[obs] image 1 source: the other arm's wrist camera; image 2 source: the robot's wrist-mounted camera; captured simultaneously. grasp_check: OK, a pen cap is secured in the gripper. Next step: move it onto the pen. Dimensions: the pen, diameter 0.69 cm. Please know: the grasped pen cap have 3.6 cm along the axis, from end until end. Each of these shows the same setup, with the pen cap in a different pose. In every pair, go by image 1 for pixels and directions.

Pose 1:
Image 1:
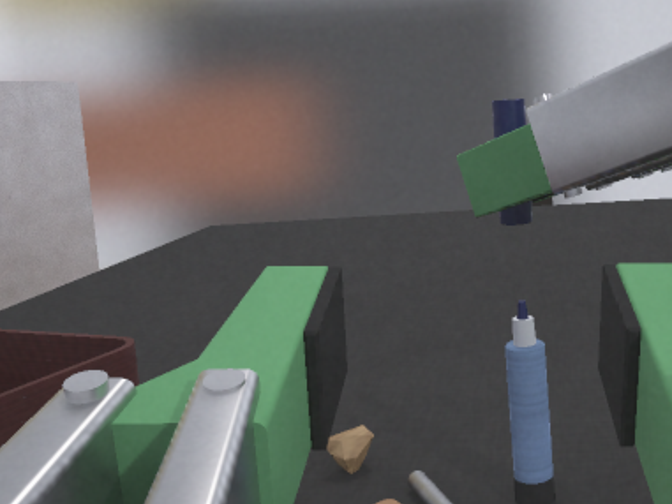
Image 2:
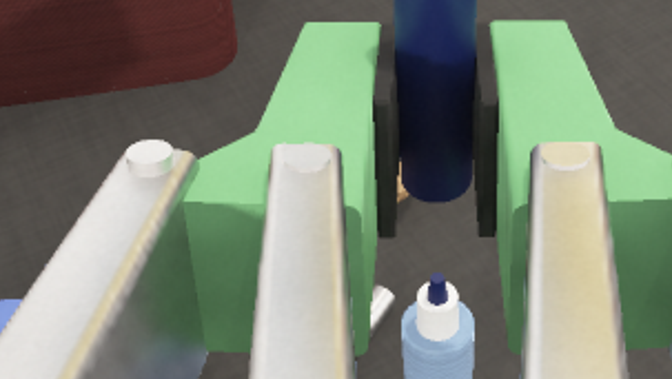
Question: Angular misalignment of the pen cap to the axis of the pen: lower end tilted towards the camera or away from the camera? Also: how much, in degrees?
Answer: 0.0°
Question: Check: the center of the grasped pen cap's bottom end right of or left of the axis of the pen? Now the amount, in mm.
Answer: 0 mm
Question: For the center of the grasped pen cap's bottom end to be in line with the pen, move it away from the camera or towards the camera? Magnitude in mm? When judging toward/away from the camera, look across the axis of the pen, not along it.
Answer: 0 mm
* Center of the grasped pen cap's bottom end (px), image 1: (516, 222)
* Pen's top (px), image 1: (521, 301)

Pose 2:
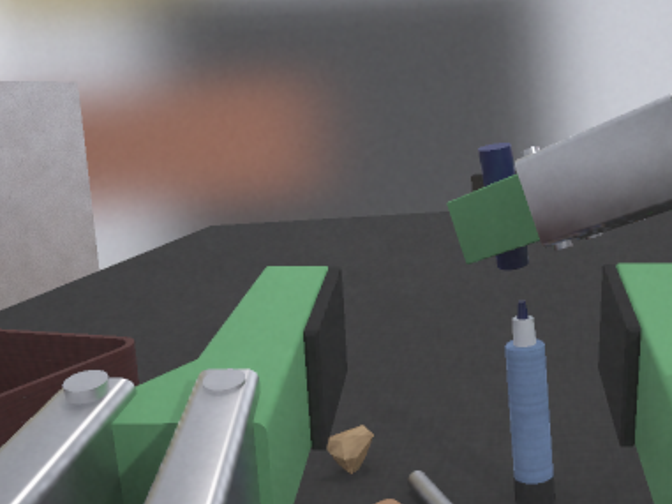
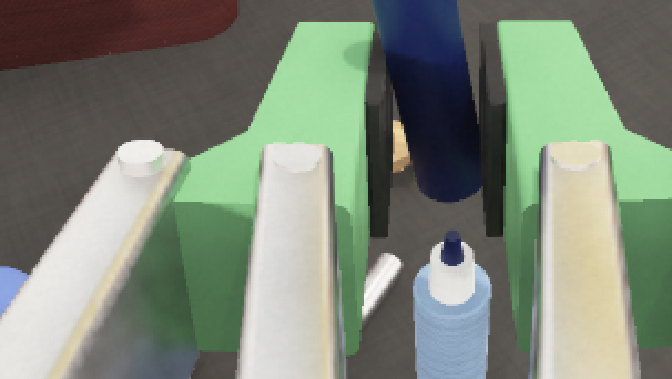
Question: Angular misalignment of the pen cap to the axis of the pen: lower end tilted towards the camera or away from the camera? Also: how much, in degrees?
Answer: Away, 6.5°
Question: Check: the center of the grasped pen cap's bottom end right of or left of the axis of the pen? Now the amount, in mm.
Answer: Left, 2 mm
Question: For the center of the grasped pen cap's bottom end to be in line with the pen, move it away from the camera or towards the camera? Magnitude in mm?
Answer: Towards, 1 mm
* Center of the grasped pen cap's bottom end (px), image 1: (513, 264)
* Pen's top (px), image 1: (521, 301)

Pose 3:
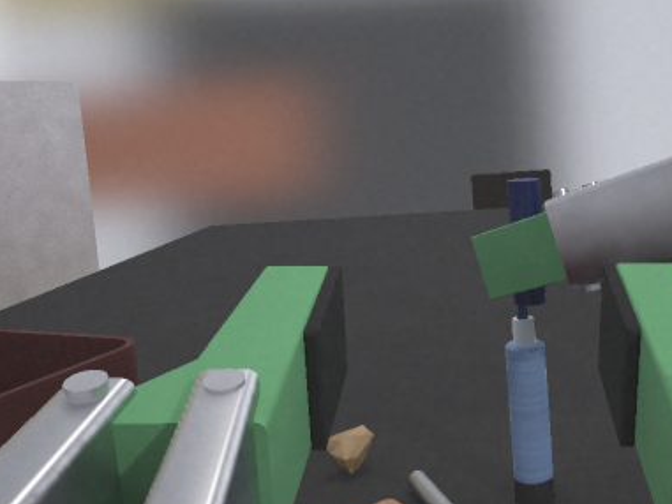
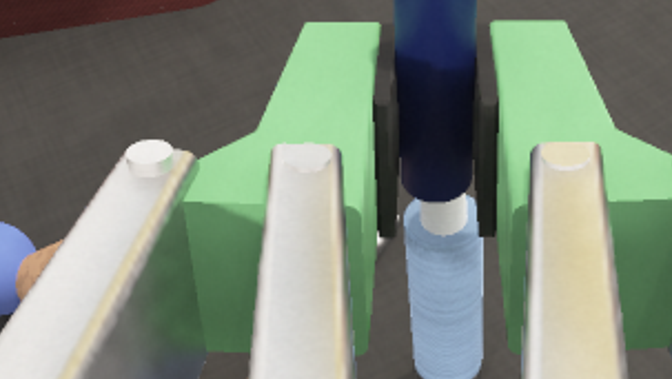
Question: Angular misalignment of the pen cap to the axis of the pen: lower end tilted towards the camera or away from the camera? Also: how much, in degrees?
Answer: Towards, 0.8°
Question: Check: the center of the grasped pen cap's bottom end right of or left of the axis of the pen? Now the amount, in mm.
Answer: Right, 2 mm
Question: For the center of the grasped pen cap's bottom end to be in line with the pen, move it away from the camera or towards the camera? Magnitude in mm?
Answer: Away, 3 mm
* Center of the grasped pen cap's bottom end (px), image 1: (530, 302)
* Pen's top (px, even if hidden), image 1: (521, 301)

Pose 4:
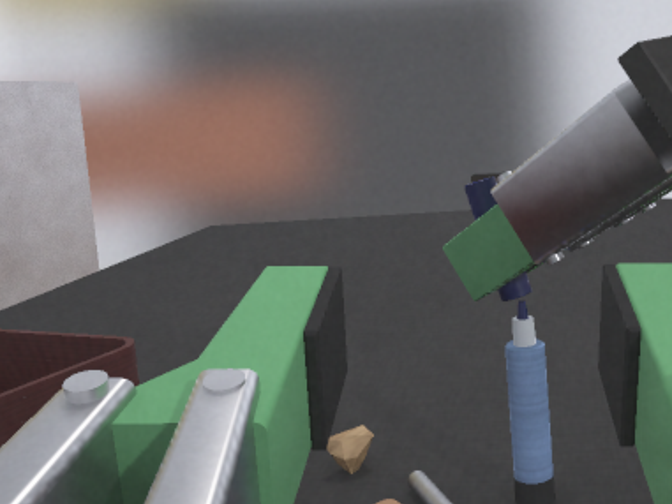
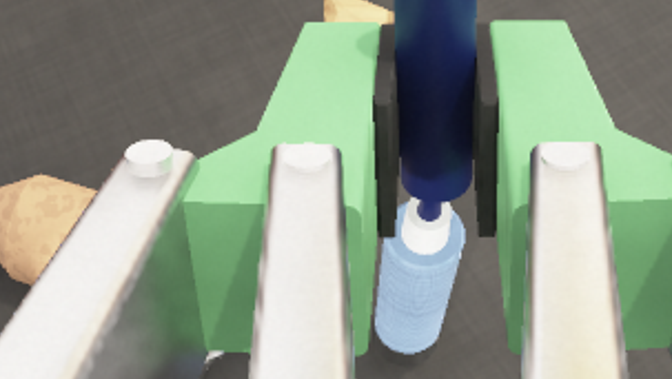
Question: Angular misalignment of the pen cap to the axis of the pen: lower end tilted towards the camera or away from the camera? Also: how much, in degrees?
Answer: Towards, 3.9°
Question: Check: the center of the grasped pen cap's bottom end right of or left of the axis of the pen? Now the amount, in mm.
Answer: Left, 1 mm
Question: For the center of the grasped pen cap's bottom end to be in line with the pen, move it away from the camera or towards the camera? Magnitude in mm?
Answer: Towards, 2 mm
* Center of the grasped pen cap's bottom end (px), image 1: (516, 295)
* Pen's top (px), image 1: (521, 301)
